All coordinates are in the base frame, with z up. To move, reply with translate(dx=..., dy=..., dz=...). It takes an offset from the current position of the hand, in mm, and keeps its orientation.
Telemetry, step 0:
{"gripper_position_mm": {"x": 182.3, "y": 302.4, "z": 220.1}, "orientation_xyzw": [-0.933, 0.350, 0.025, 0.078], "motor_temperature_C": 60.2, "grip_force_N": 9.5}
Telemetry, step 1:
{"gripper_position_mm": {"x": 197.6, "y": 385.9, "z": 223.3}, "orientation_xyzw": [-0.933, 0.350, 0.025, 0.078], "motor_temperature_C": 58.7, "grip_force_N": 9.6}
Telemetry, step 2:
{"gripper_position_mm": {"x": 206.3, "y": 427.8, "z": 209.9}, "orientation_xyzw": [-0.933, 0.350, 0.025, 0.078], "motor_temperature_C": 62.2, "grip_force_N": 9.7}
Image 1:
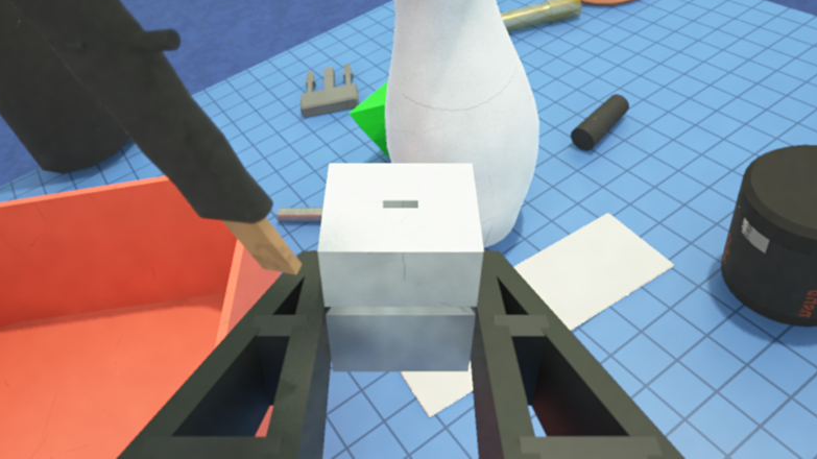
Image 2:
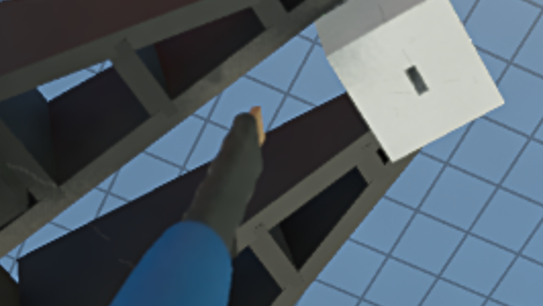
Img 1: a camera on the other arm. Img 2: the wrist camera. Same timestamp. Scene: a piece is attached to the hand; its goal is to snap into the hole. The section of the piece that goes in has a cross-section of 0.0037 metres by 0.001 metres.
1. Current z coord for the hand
209.9
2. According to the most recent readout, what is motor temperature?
62.2 C
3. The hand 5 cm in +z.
translate(dx=0.0, dy=0.0, dz=50.0)
